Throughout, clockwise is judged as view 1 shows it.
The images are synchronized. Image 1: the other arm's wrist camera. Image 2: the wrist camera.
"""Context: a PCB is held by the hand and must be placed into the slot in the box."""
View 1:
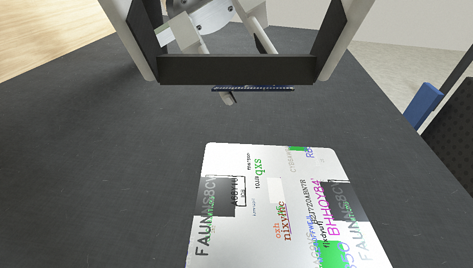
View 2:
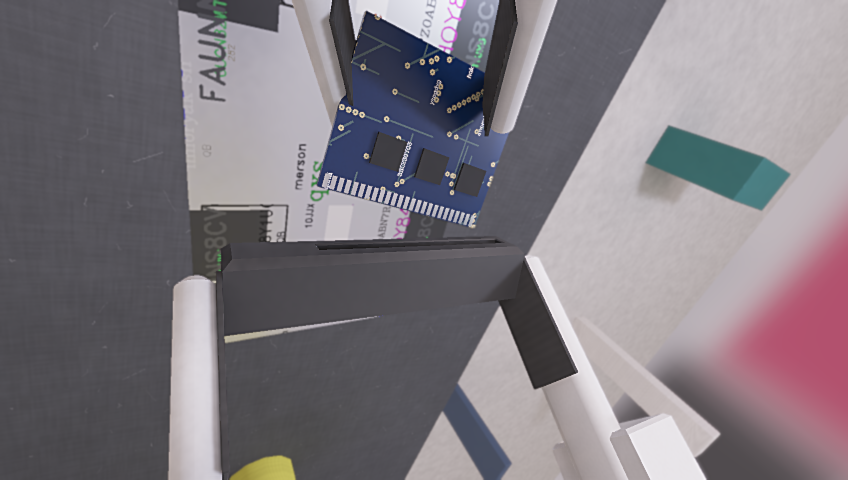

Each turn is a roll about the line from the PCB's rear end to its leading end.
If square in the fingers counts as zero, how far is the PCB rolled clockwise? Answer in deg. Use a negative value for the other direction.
26
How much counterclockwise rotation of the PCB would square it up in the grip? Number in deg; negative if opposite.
26
